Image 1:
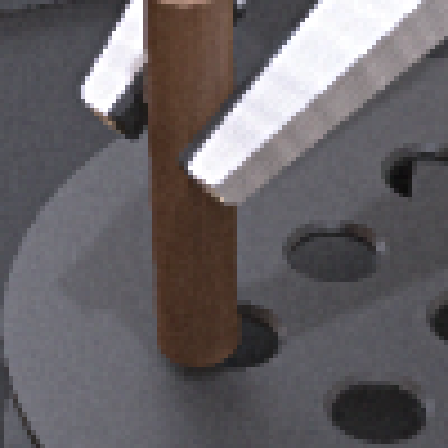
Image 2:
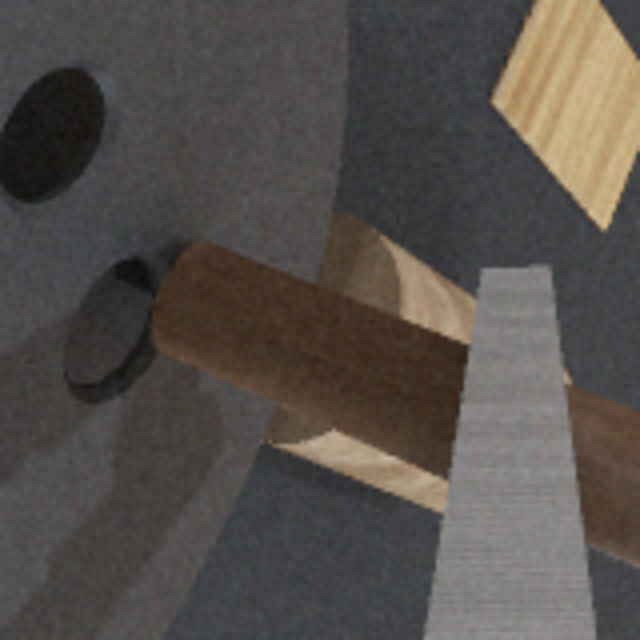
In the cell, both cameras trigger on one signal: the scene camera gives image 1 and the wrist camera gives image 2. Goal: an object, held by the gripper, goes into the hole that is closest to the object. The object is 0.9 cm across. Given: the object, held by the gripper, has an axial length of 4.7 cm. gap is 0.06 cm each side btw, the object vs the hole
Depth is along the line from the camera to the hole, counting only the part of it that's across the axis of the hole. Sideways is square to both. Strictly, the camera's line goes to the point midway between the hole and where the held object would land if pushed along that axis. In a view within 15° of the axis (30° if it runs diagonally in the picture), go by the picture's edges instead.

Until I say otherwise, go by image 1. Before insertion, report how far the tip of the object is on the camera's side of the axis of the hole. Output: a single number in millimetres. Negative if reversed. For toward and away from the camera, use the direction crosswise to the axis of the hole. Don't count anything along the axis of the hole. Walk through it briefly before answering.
Image 1: tip at (197, 339), hole at (233, 334)
Image 2: tip at (189, 297), hole at (121, 326)
Let g be the gap along the axis, d the offset away from image 1's camera, and s the offset to the right in image 1
s ≈ -3.9 mm
In image 1 it looks -0.7 mm out along the axis: 0.77 g + 0.64 d = -0.7
In image 2 it looks -4.1 mm across the axis (down is positive): 0.99 d + 0.11 s = -4.1
Solving: g = 2.2 mm, d = -3.7 mm
Answer: 3.7

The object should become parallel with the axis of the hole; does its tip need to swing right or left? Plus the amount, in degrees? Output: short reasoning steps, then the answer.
Tip at (197, 339)
30 mm back along its center line: (191, 119)
If it were straight, that would be at (206, 116)
The difference has a component of 15.2 px left
At about 9.74 px/mm, that's 15.2 / 9.74 = 1.6 mm
Its back end leans asin(1.6 / 30) = 3° that way, so its tip points right
Answer: left, 3°

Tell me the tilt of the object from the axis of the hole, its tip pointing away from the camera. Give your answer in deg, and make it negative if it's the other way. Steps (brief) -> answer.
Tip at (197, 339)
30 mm back along its center line: (191, 119)
If it were straight, that would be at (206, 116)
The difference has a component of 3.4 px closer to the camera
At about 5.63 px/mm, that's 3.4 / 5.63 = 0.6 mm
Its back end leans asin(0.6 / 30) = 1° that way, so its tip points farther from the camera
Answer: 1

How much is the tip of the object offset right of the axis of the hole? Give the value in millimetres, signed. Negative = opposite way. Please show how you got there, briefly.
Tip at (197, 339), hole at (233, 334)
Gap along the axis ≈ 2.2 mm
Pushed straight in, it lands at (197, 354)
Its miss has a component of 35.4 px left
Scale that way ≈ 9.08 px/mm
Offset = 35.4 / 9.08 = 3.9 mm
Answer: -3.9

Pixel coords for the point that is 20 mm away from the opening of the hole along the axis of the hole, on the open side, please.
(240, 190)

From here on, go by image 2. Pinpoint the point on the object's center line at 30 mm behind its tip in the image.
(503, 430)

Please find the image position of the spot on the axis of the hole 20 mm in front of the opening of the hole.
(313, 421)

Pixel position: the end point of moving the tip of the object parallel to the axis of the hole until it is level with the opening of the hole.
(170, 288)
